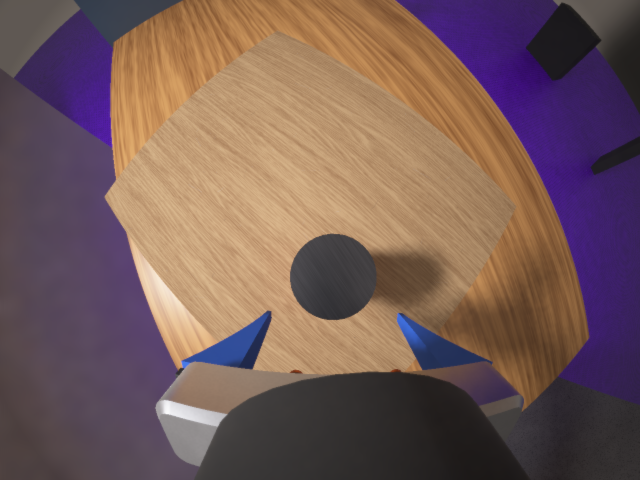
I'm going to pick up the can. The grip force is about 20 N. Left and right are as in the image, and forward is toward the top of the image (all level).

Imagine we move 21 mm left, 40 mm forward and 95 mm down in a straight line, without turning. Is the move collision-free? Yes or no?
No
